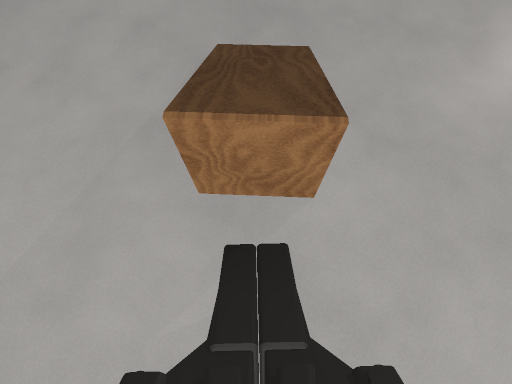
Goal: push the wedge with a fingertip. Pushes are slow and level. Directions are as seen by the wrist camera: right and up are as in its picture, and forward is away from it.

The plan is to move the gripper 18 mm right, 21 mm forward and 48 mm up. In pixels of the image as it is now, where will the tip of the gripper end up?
(301, 136)

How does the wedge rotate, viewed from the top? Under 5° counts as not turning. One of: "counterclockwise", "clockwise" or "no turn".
counterclockwise
